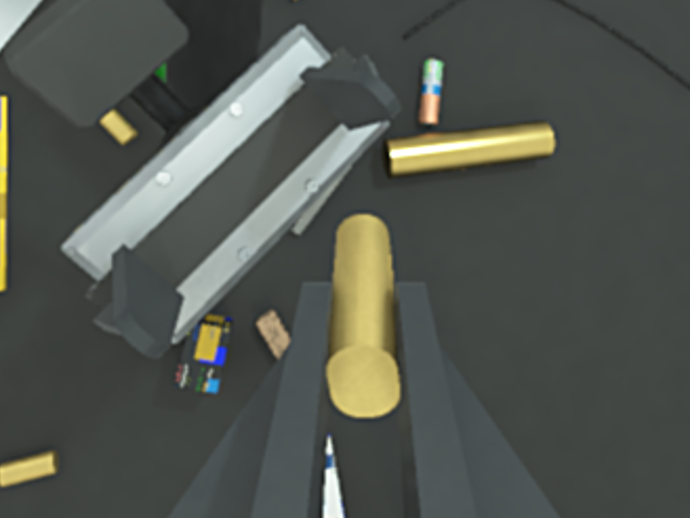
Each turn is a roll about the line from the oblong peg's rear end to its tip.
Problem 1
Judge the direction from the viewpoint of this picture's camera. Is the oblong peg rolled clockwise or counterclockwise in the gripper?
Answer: Counterclockwise
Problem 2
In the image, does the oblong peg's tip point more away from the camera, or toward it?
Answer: Away
